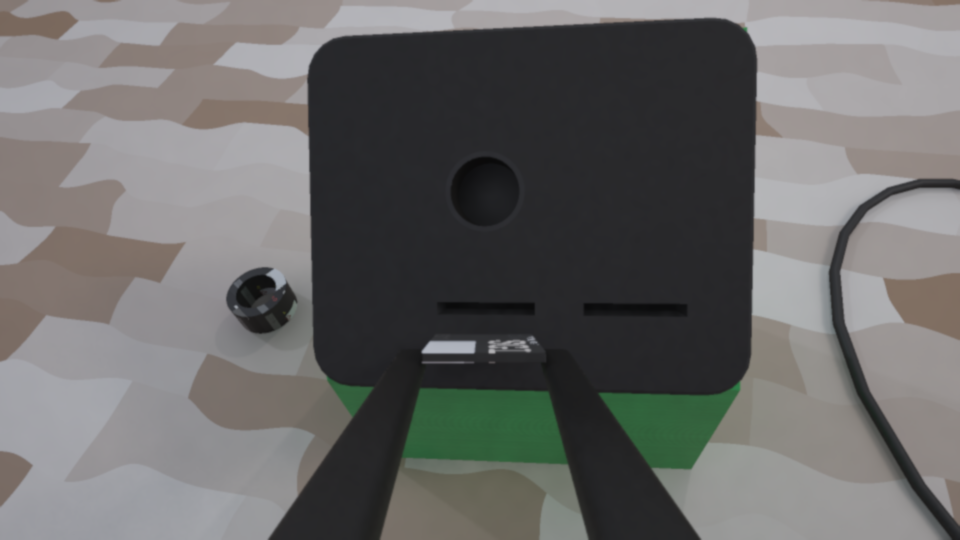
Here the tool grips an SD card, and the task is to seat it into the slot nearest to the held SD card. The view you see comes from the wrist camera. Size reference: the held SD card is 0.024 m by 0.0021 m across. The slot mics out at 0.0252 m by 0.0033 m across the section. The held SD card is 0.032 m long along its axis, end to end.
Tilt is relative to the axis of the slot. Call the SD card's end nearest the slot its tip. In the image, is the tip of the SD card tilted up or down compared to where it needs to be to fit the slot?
down
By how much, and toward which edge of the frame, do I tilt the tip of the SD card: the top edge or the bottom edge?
4° toward the top edge
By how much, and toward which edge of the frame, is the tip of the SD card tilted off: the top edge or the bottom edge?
4° toward the bottom edge
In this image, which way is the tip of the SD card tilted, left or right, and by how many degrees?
Left, 6 degrees
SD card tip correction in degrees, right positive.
6
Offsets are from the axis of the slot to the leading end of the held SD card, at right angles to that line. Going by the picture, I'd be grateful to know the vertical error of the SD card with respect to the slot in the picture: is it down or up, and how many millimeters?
Down, 7 mm
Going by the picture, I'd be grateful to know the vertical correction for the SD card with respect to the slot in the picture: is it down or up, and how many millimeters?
Up, 7 mm
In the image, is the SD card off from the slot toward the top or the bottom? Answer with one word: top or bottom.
bottom
